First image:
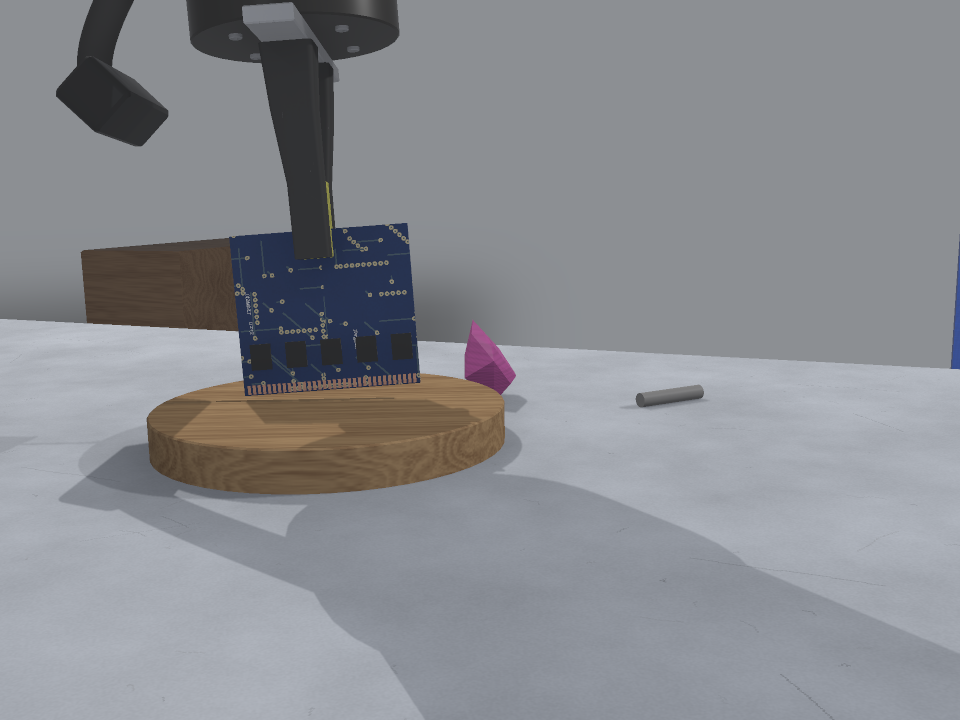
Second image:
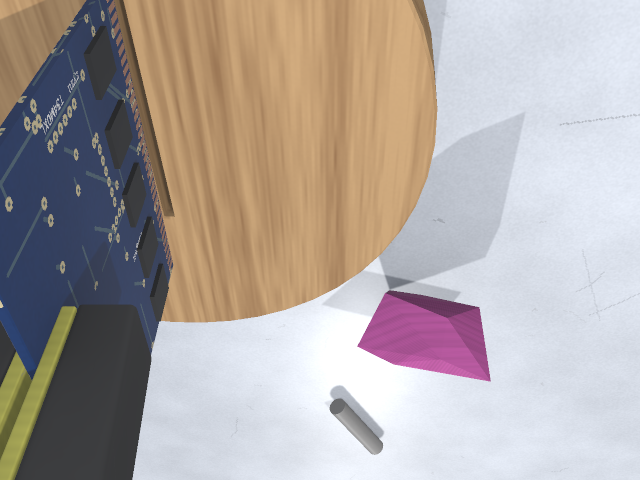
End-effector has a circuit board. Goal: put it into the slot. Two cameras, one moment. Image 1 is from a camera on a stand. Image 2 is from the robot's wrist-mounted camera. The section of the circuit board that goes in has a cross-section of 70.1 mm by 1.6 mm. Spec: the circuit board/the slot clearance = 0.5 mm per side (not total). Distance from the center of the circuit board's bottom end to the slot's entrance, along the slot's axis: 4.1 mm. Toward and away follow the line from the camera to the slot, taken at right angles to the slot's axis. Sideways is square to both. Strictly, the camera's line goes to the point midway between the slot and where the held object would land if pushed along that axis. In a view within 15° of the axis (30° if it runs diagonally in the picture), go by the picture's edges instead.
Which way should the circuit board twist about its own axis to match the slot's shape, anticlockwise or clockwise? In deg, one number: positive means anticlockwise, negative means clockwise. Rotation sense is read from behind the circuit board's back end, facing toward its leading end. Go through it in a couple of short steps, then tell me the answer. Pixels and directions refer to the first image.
Across its leading end, its midline runs from [248, 395] to [417, 382]
Matched to the slot, that would run from [248, 395] to [417, 382]
So it's rolled about 0°
Final answer: 0

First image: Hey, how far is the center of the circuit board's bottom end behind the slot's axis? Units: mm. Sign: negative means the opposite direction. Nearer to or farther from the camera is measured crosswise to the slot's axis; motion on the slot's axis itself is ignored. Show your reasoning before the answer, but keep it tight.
The first image: leading end at [333, 389], slot at [305, 399]
The second image: leading end at [143, 146], slot at [138, 90]
Let g be the gap along the axis, d the offset away from the first image's camera, and s the offset to the right in the first image
s ≈ 11.1 mm
In the first image it looks 3.6 mm out along the axis: 0.98 g + 0.21 d = 3.6
In the second image it looks 6.0 mm across the axis (right is positive): 0.74 d + 0.67 s = 6.0
Solving: g = 4.1 mm, d = -1.9 mm
Final answer: -1.9

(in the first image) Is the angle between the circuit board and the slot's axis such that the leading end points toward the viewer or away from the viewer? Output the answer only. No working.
toward
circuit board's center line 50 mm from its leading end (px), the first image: [321, 263]
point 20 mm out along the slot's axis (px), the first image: [302, 350]
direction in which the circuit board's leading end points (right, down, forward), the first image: [0.08, 0.99, 0.09]
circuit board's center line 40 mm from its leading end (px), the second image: [93, 283]
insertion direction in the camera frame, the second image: [0.08, -0.72, 0.69]
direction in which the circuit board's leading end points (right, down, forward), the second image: [0.00, -0.68, 0.74]
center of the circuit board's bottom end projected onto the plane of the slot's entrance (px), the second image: [148, 135]
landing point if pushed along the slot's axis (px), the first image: [333, 399]

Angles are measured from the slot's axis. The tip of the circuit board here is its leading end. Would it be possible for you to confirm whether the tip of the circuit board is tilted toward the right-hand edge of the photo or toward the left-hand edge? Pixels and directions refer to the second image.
It is tilted toward the left-hand edge.

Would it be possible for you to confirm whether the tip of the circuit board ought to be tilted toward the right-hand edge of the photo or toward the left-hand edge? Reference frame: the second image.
It ought to be tilted toward the right-hand edge.
